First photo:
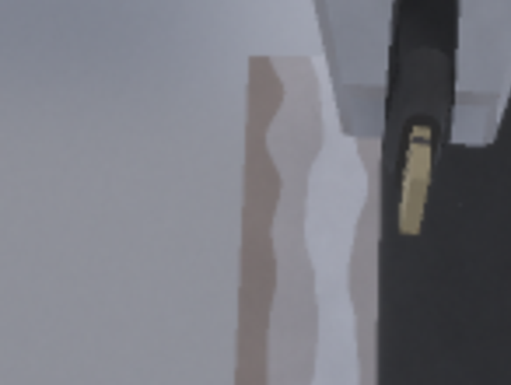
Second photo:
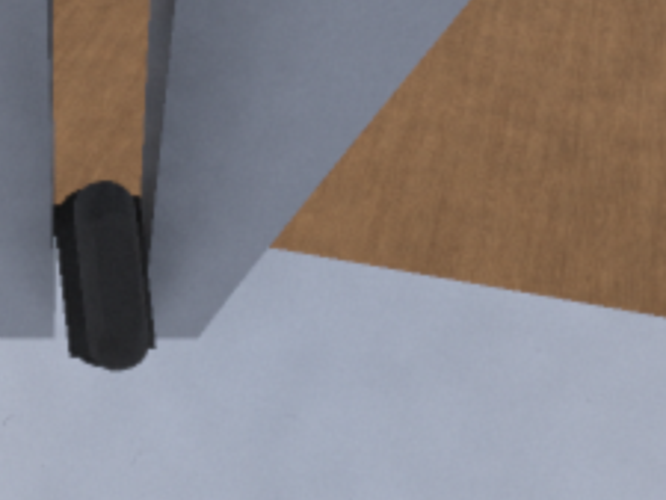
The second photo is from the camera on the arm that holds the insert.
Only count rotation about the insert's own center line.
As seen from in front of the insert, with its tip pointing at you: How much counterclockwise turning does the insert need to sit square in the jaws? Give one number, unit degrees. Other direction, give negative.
7
